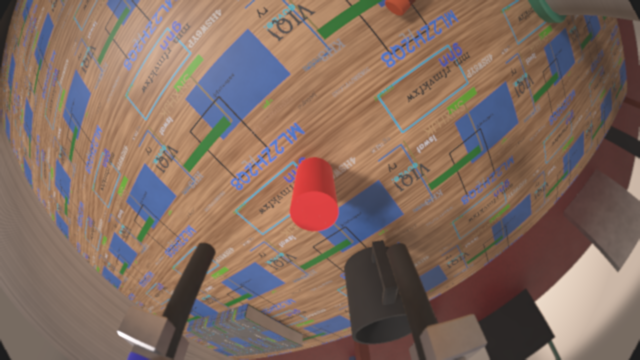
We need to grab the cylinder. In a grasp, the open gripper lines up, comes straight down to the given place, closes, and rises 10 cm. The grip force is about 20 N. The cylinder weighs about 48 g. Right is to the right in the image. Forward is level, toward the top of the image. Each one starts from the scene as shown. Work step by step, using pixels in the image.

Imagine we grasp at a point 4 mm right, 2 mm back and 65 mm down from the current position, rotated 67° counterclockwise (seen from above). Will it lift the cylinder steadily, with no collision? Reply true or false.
Open fingertips: (290, 234) and (333, 137)
Their height above the table: 39 mm
Way in: clear.
The fingers overlap it by 22 mm from their tips.
Width at the pads: 31 mm
Once gripped, the pads press on it about 15° from head-on.
Weight: about 48 g
Center of mass: (314, 190), 5 mm horizontally from the middle of where it's gripped
The pads can hold that.
Answer: true

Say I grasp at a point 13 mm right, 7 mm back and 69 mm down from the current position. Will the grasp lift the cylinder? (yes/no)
Open fingertips: (263, 195) and (377, 194)
Their height above the table: 36 mm
Way in: clear.
The fingers overlap it by 25 mm from their tips.
Width at the pads: 32 mm
Once gripped, the pads press on it about 5° from head-on.
Weight: about 48 g
Center of mass: (314, 190), 2 mm horizontally from the middle of where it's gripped
The pads can hold that.
Answer: yes

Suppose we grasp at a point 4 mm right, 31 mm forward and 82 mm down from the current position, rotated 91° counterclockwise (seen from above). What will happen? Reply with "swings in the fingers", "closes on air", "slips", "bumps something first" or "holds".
Open fingertips: (307, 83) and (312, 195)
Their height above the table: 23 mm
Way in: a finger hits the cylinder at (307, 226).
Answer: bumps something first
